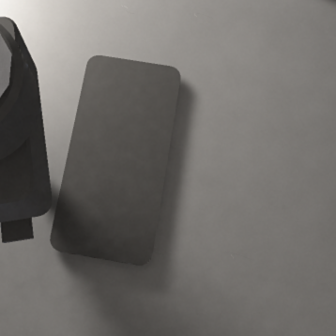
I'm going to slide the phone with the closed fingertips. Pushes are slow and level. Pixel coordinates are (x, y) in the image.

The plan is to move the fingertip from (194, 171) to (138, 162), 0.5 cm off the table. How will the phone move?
It slides along with almost no turn.
